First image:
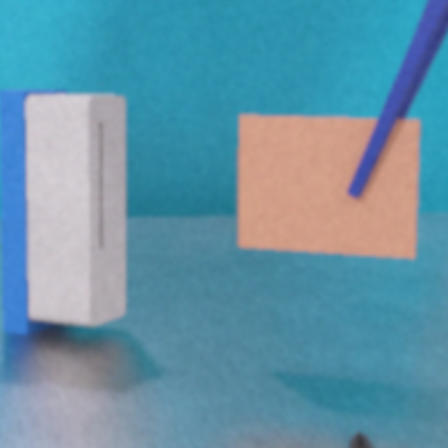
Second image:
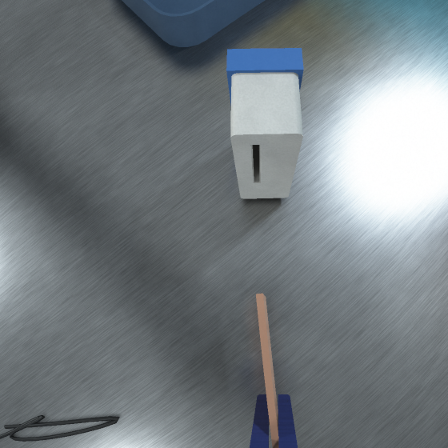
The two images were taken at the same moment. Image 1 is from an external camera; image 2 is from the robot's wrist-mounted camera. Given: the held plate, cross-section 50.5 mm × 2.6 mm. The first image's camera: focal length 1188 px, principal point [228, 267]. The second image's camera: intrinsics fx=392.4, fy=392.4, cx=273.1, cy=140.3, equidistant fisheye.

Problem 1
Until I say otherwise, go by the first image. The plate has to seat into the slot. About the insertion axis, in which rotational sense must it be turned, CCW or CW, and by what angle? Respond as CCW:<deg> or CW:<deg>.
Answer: CW:2
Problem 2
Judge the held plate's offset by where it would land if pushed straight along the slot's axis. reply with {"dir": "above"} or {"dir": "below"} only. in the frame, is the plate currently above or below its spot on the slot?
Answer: {"dir": "above"}
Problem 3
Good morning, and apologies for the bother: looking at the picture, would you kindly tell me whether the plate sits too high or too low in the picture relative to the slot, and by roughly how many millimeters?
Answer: Too high, by 5.0 mm
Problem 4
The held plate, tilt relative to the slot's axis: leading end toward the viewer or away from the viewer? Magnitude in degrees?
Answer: 4° toward
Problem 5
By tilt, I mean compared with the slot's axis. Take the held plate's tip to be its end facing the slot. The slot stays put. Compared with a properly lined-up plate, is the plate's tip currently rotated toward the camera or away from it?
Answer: The tip is rotated 4° toward the camera.
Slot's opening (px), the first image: [102, 186]
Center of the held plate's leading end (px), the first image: [240, 181]
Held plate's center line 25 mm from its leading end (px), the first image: [302, 184]
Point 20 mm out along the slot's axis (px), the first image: [145, 189]
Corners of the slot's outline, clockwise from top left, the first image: [99, 123], [103, 123], [104, 248], [100, 249]
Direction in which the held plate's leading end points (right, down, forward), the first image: [-0.94, -0.07, 0.35]
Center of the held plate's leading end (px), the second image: [261, 295]
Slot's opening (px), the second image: [256, 166]
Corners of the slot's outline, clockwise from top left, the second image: [252, 145], [259, 145], [259, 182], [254, 182]
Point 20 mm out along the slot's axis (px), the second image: [257, 206]
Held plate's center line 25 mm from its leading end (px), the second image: [267, 352]
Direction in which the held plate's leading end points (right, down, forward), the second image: [-0.10, -0.91, 0.41]
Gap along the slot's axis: 60.9 mm
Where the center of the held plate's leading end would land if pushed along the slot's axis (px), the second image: [257, 162]
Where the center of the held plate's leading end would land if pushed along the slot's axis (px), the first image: [102, 174]
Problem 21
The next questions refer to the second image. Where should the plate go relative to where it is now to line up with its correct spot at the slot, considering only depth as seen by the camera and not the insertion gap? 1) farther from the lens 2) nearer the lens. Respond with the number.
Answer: 1
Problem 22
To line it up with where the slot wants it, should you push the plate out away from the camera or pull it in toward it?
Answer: Push out
